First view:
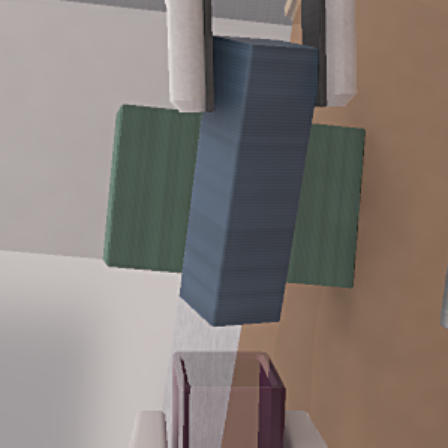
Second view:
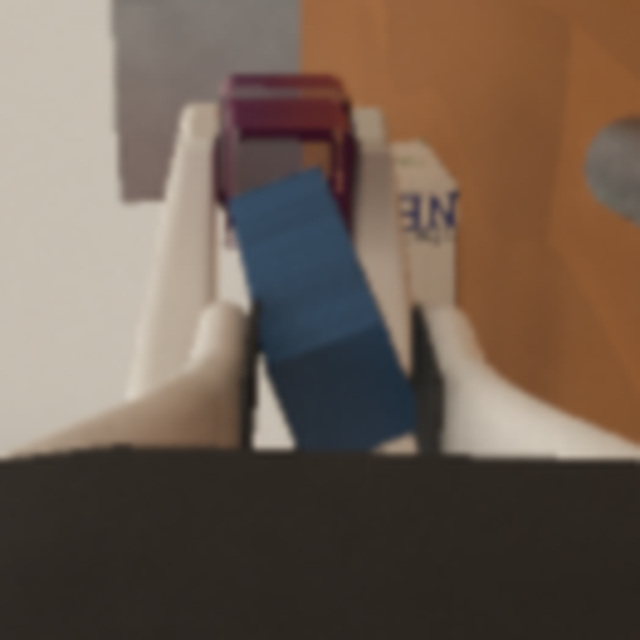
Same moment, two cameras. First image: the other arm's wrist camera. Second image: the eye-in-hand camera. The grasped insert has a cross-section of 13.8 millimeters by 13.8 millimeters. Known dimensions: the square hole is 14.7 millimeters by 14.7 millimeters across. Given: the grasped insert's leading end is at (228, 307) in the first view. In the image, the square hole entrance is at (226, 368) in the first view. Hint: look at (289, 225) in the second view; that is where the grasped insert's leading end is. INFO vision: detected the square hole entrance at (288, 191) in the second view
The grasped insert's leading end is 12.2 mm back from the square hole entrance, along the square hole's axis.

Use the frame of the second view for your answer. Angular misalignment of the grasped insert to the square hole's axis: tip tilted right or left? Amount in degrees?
5° left
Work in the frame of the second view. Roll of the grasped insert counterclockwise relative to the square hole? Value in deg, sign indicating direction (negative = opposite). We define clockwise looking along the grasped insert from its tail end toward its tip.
+22
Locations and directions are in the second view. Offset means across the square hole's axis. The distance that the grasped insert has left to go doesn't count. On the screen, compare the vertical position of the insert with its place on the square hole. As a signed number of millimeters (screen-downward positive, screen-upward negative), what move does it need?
-1.7 mm
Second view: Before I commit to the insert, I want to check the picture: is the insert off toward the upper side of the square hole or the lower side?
It's off toward the lower side in the picture.
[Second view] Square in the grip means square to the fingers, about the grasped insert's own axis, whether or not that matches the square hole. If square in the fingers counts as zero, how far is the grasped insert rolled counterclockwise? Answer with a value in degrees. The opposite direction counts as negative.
+21
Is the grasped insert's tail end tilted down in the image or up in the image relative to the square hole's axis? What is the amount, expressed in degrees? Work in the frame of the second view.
7° down
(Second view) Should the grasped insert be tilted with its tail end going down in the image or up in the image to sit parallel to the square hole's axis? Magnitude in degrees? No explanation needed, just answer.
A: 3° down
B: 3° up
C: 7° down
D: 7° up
D
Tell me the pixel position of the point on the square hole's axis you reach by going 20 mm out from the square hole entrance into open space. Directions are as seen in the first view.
(228, 263)
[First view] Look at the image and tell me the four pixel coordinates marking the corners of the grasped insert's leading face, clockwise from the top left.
(177, 295), (242, 290), (281, 321), (212, 327)
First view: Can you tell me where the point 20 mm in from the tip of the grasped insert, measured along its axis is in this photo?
(243, 202)
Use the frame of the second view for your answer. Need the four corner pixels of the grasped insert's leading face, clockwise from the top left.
(226, 200), (320, 163), (352, 250), (260, 285)
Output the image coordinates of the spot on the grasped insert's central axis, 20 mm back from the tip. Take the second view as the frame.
(309, 286)
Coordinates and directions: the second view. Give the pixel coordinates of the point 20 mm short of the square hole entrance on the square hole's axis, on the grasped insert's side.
(292, 229)
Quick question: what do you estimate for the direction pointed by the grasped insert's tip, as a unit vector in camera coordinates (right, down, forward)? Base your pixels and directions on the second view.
[-0.13, -0.30, 0.95]
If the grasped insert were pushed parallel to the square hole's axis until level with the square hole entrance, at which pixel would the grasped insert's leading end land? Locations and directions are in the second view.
(287, 202)
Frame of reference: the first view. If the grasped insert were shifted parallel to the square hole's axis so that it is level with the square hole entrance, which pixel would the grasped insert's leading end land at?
(227, 372)
